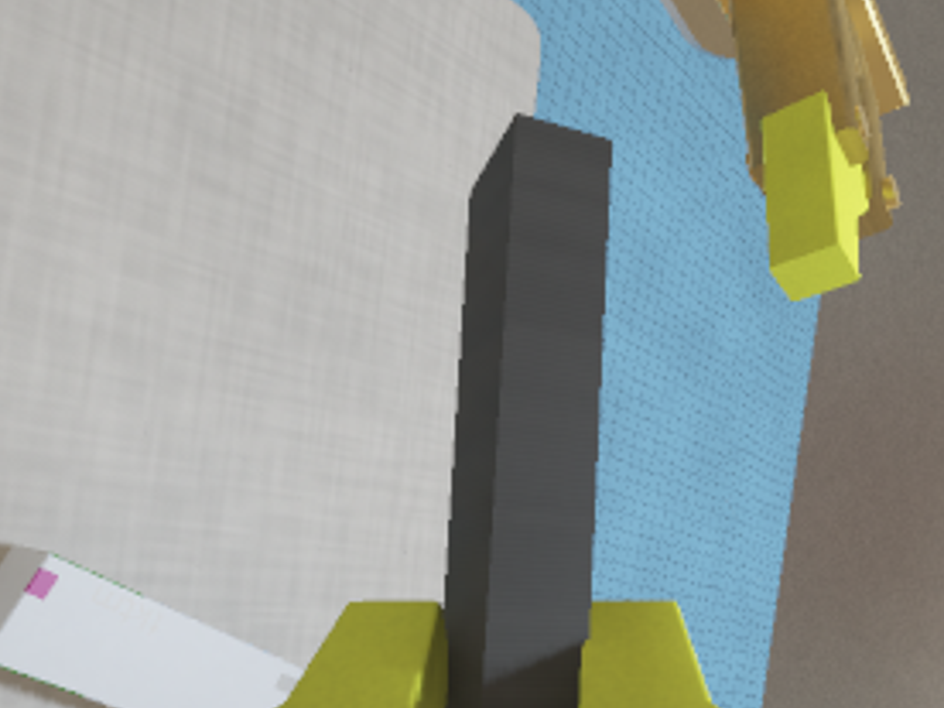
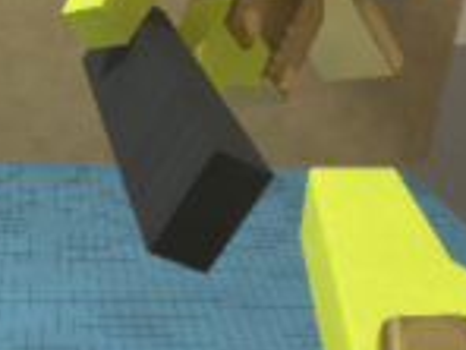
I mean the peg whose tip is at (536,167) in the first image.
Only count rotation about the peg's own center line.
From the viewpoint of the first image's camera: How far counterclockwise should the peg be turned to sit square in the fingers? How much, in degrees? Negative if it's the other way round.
24

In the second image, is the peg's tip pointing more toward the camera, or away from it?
Toward

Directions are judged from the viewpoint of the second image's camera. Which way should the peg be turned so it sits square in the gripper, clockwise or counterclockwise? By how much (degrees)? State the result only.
Clockwise, 24 degrees
